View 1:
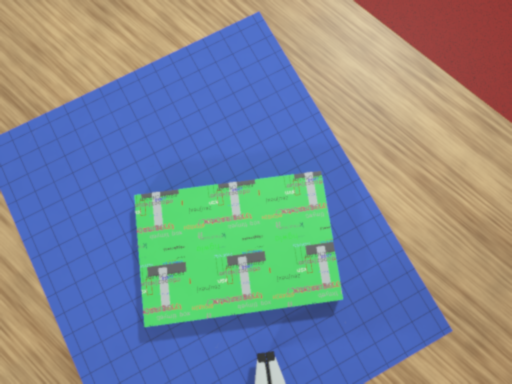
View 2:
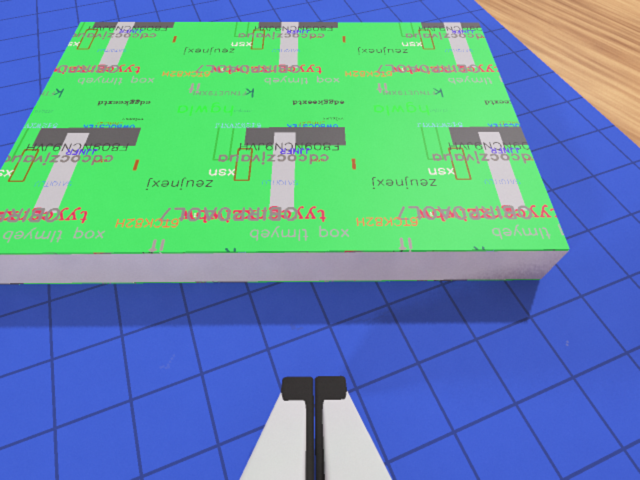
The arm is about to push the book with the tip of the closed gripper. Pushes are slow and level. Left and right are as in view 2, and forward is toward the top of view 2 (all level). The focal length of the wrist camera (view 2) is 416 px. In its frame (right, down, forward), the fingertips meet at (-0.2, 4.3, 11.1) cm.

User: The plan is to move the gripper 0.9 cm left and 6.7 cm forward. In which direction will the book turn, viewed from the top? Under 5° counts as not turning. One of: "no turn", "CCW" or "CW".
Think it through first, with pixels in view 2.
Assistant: The push goes from (314, 401) to (289, 202).
In view 2, it goes mostly up.
The center of mass is at (277, 132). Projected to the push's height, it's at (276, 127).
The push's line passes through the center of mass.
Pushing up, through the center of mass, slides it with almost no turn.
Answer: no turn
